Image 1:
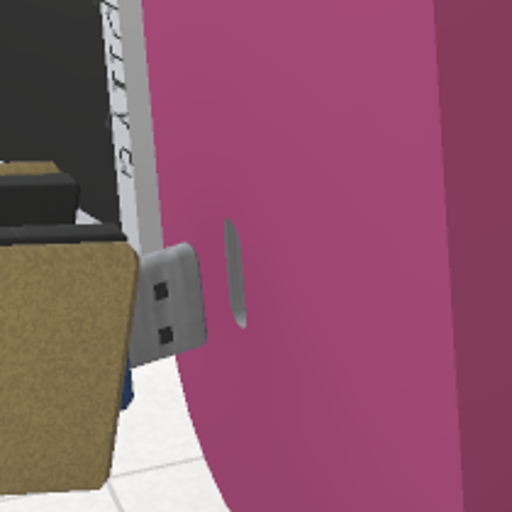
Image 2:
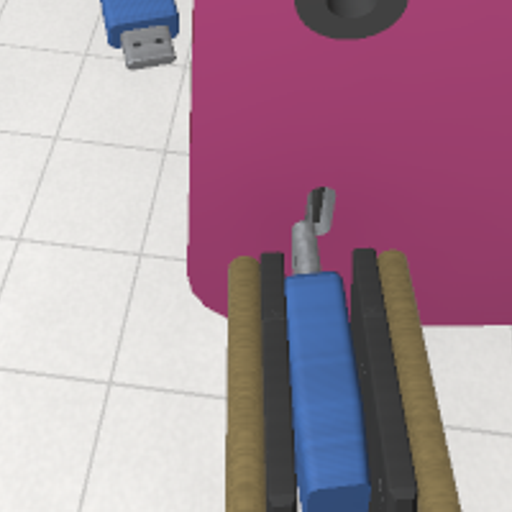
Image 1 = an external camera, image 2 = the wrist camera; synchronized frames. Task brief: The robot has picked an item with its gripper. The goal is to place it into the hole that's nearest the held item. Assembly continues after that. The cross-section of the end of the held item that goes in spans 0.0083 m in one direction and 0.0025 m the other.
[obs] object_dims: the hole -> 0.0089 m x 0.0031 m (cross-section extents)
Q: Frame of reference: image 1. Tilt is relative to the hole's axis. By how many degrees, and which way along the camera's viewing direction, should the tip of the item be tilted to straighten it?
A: 3° toward the camera

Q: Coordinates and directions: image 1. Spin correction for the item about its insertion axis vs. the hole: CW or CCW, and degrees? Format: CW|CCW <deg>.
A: CW 4

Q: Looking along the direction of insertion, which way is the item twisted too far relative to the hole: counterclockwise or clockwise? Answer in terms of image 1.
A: counterclockwise

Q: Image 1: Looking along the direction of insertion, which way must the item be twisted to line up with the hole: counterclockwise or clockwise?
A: clockwise

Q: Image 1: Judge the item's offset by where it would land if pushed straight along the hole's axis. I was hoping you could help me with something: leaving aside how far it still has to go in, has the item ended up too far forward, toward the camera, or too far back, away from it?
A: back
